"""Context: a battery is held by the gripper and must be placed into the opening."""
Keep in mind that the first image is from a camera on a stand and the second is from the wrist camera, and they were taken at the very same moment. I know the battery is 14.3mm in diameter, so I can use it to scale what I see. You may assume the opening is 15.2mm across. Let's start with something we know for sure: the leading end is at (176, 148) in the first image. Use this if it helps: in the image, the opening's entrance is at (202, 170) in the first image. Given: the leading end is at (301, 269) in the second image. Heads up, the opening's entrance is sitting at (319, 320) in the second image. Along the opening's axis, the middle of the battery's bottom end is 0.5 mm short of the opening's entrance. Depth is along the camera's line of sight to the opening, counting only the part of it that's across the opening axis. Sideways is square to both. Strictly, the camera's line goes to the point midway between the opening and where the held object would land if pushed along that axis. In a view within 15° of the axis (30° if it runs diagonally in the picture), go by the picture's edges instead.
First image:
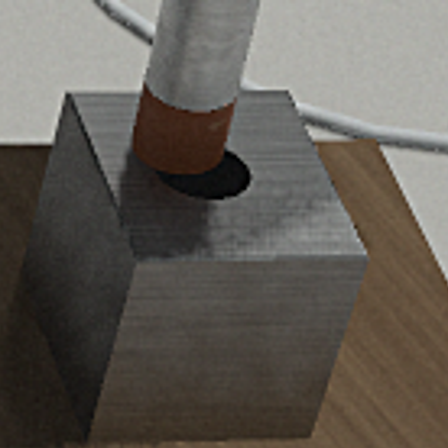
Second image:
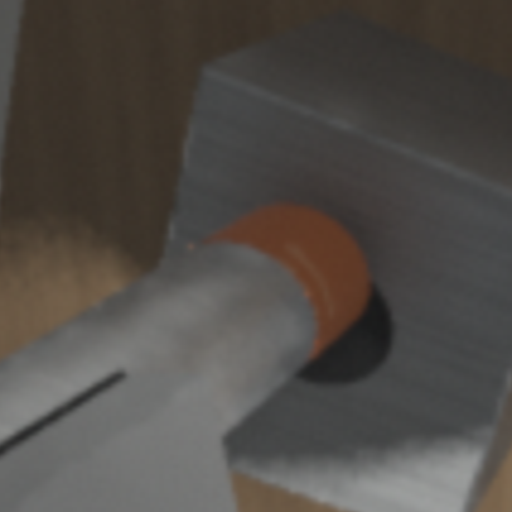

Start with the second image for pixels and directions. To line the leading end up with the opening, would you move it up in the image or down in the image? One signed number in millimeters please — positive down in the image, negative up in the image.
4.8
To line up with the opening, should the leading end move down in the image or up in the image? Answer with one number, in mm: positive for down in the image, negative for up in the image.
4.8
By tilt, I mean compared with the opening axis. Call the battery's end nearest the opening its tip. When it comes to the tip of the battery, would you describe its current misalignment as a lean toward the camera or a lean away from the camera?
Toward
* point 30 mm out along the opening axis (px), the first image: (249, 5)
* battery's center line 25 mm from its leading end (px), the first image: (207, 14)
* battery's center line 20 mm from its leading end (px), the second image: (195, 346)
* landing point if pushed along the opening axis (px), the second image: (303, 268)
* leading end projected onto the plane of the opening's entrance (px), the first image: (176, 150)
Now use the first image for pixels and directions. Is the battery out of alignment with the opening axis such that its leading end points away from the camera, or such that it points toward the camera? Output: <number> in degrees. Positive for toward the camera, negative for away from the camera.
-2
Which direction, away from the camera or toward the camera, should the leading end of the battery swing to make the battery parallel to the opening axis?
toward
